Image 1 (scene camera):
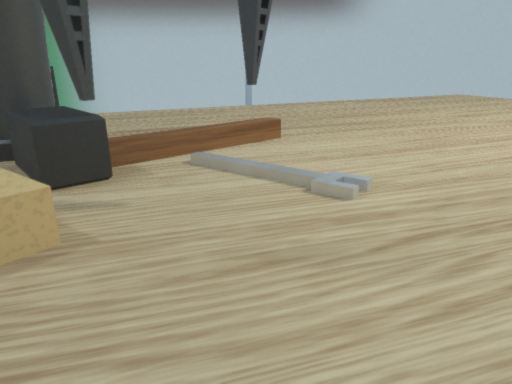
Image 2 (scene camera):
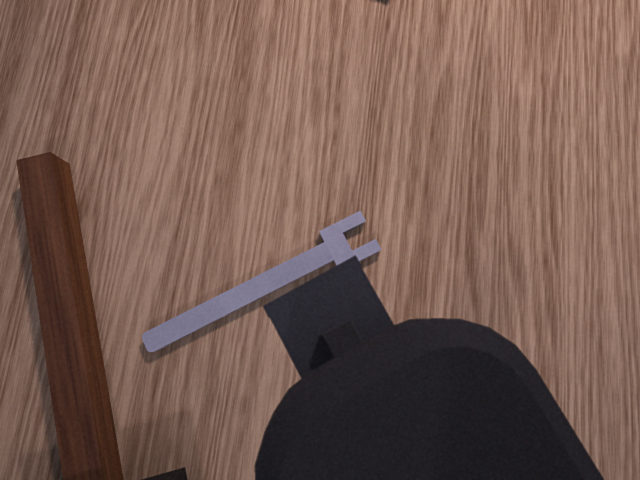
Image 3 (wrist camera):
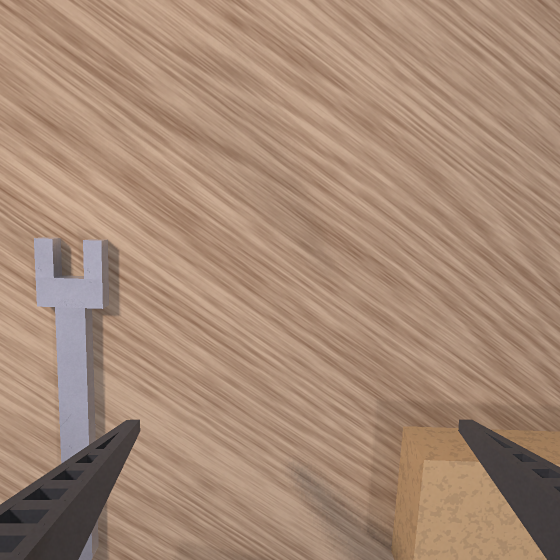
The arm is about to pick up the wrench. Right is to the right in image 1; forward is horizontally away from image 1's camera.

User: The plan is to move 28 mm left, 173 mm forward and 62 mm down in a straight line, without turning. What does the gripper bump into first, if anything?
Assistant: The mallet
